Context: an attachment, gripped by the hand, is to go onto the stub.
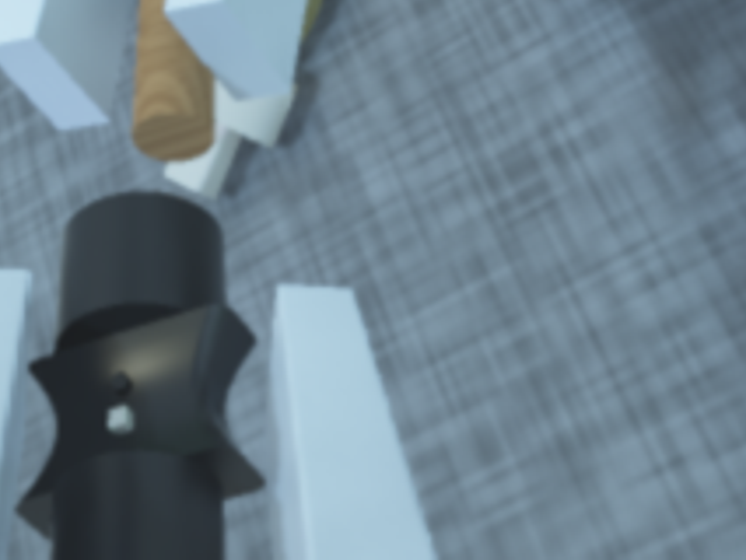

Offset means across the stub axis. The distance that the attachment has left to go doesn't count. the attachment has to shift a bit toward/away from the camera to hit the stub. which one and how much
away, 2.1 mm
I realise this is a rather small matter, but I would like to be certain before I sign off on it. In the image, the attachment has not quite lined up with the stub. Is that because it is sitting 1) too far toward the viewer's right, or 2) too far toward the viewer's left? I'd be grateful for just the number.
2
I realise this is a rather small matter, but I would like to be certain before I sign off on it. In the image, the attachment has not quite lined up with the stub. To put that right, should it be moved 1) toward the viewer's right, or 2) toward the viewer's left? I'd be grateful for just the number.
1
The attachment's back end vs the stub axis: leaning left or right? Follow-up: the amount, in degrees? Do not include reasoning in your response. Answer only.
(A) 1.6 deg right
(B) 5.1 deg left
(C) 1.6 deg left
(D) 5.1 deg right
A
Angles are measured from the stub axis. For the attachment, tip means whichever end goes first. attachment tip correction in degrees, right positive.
1.6
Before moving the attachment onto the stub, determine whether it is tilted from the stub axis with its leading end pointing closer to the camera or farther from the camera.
Farther
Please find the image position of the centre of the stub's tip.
(173, 138)
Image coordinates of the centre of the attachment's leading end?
(143, 240)
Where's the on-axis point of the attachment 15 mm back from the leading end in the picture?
(140, 414)
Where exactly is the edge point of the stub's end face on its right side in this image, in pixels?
(215, 139)
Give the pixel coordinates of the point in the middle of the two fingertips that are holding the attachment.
(149, 361)
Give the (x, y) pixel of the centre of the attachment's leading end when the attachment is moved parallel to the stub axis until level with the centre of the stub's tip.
(148, 123)
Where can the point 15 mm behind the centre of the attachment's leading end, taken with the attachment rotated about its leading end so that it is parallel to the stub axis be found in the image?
(134, 421)
